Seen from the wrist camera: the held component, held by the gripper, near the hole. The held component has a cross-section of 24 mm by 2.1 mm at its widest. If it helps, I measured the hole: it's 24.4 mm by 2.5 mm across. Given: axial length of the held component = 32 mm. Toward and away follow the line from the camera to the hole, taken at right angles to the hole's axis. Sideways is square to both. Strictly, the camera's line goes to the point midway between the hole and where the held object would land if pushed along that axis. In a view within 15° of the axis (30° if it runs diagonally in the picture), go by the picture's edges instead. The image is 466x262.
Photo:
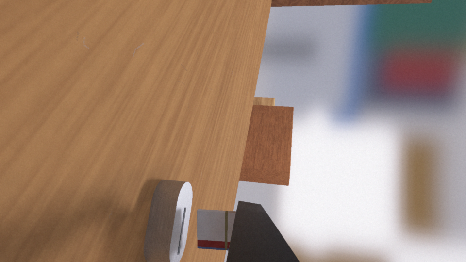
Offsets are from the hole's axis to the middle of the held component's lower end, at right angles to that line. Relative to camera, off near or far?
Far
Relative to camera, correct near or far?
Near
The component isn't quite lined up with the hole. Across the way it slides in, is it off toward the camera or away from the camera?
away
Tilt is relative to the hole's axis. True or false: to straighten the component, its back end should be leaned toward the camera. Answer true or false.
true
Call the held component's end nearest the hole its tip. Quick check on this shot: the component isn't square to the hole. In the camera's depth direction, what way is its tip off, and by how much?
Toward the camera, 6°
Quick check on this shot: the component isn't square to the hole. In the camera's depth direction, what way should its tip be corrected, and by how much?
Away from the camera, 6°
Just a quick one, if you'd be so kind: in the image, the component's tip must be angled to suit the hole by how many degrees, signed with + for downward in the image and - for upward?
-4°
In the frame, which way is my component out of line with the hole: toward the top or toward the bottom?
top
